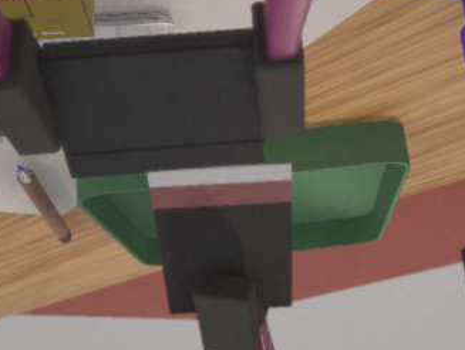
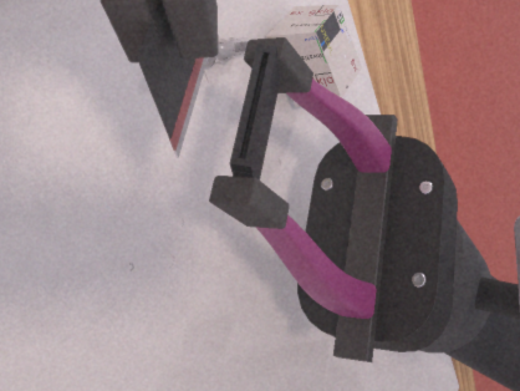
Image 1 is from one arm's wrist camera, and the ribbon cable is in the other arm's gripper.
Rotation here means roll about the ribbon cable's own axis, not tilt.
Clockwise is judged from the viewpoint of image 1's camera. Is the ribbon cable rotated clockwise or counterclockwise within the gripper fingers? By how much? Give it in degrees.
15° counterclockwise
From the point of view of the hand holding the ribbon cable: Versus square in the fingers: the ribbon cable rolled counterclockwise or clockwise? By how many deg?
15° clockwise
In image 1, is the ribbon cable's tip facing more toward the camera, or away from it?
toward
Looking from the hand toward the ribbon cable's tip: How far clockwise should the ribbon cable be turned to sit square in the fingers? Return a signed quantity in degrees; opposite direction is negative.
-15
